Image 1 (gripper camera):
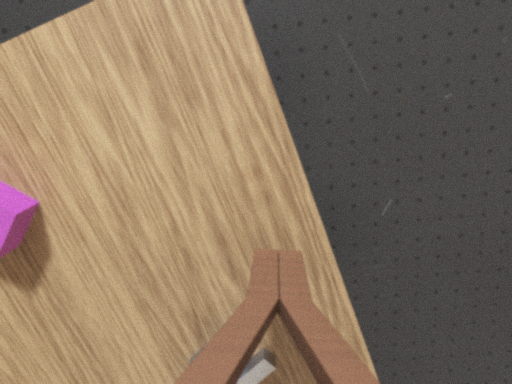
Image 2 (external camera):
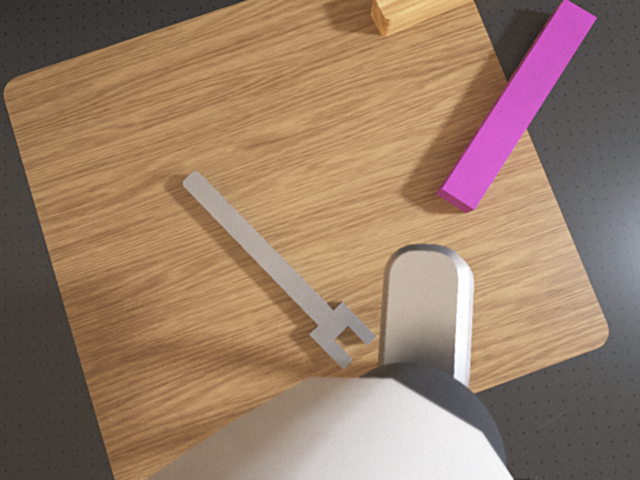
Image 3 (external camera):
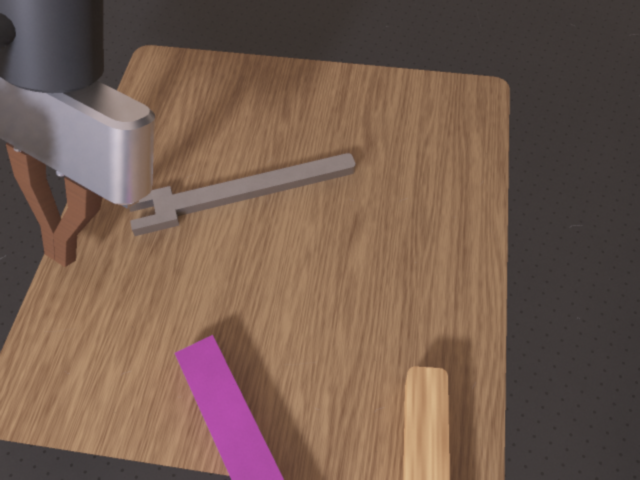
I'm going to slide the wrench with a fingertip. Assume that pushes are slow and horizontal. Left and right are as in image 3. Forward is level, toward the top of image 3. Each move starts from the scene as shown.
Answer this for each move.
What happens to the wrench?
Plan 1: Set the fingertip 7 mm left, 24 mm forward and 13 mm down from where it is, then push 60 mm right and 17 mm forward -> It slides along with almost no turn.
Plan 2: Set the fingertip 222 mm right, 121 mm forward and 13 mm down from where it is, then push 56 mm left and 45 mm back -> It slides, and turns clockwise by about 10° (seen from above).
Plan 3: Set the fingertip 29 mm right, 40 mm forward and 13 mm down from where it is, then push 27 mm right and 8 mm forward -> It slides along with almost no turn.
